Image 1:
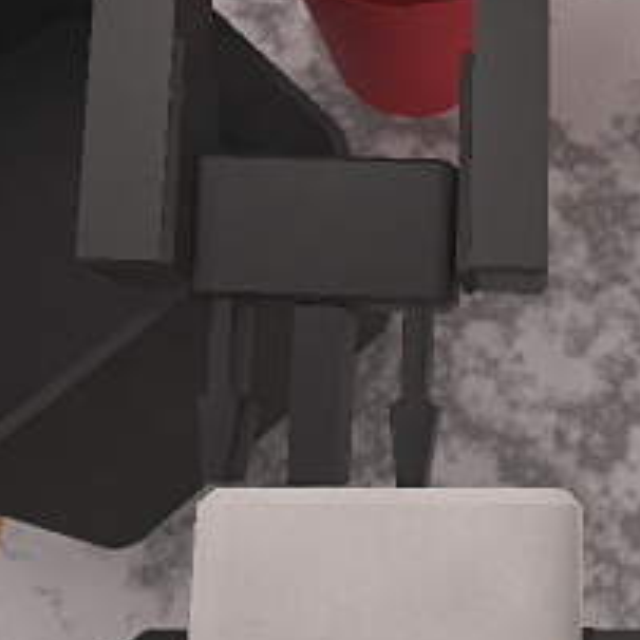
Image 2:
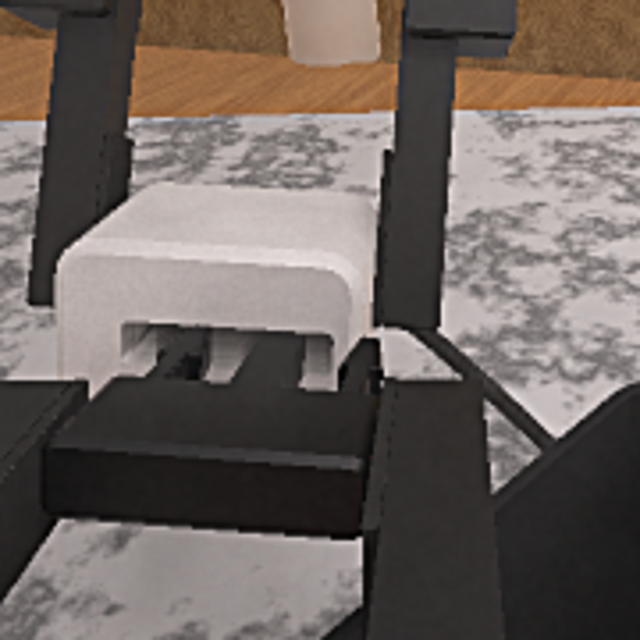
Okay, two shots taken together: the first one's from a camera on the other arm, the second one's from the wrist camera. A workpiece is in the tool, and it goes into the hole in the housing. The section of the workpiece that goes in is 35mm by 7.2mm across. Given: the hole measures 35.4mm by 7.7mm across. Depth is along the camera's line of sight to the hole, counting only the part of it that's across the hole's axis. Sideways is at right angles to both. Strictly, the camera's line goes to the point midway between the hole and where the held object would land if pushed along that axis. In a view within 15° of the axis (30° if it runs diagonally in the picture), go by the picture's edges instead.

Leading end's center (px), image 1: (318, 485)
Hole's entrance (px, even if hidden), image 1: (385, 491)
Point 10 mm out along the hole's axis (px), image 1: (387, 424)
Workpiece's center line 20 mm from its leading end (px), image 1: (324, 351)
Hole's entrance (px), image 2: (227, 348)
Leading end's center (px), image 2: (284, 352)
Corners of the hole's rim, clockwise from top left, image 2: (120, 320), (333, 333), (331, 376), (120, 363)
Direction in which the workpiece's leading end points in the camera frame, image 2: [0.02, -0.09, 1.00]
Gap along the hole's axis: 1 mm
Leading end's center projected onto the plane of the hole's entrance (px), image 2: (285, 349)
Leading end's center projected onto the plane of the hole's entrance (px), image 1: (318, 491)
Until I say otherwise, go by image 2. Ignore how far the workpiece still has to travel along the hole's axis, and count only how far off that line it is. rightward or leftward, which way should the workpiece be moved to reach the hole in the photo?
leftward
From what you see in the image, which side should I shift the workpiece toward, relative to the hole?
The left
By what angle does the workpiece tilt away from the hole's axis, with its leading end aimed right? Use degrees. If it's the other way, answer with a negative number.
+4
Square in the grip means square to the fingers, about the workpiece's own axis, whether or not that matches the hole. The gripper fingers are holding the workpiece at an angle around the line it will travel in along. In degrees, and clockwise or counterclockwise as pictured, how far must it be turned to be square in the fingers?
4 degrees, counterclockwise
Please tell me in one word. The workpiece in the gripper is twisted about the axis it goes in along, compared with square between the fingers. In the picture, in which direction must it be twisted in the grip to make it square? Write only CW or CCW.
CCW
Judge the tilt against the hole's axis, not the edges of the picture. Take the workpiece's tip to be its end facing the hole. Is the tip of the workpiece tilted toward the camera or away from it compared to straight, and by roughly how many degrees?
Away from the camera, 4°
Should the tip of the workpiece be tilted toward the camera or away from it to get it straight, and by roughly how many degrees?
Toward the camera, 4°
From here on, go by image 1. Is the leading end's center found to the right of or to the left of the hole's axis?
Left
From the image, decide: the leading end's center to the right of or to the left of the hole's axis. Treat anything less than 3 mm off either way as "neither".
Left
